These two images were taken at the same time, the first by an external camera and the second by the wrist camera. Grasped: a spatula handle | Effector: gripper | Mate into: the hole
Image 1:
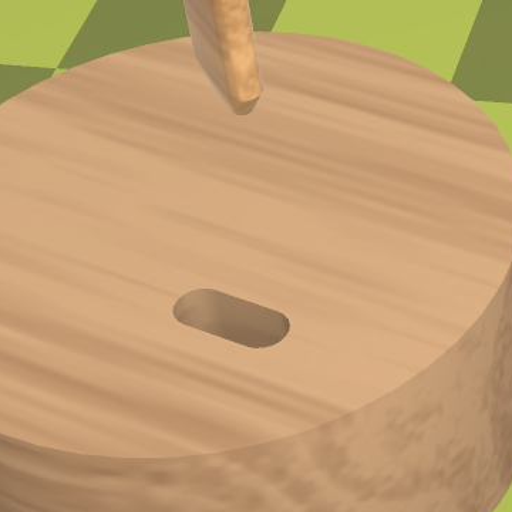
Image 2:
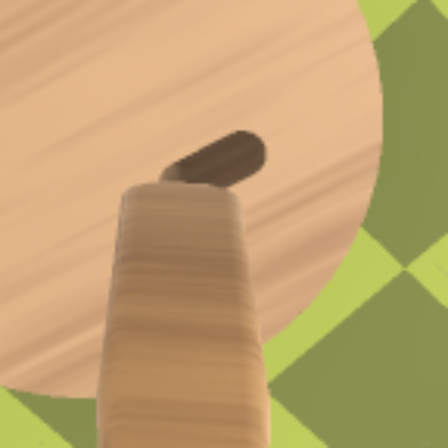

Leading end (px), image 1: (233, 96)
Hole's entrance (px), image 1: (230, 317)
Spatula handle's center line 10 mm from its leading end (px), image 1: (220, 29)
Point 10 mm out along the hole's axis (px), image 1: (218, 260)
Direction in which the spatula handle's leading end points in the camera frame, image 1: [0.10, 0.69, 0.71]
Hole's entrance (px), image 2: (212, 169)
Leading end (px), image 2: (181, 193)
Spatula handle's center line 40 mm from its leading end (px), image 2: (182, 361)
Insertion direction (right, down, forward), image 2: [0.07, -0.32, 0.94]
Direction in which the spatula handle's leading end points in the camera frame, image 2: [0.07, -0.32, 0.94]
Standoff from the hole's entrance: 29.5 mm
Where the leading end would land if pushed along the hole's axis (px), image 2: (180, 118)
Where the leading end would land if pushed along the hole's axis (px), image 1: (267, 274)

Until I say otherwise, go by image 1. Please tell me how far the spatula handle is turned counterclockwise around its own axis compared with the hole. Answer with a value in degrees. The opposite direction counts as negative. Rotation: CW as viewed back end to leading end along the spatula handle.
-32

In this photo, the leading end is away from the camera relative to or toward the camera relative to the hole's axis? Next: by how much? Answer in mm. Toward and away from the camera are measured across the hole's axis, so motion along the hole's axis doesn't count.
Away, 7.1 mm

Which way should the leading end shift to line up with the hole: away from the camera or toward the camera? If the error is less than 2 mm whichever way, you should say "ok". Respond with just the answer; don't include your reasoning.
Toward

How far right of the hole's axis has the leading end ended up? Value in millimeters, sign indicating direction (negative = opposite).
5.8

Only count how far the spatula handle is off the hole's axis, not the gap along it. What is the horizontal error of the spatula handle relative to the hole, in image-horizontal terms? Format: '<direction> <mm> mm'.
right 5.8 mm

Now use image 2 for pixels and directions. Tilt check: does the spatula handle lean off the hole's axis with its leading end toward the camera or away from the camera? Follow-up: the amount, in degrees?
0°
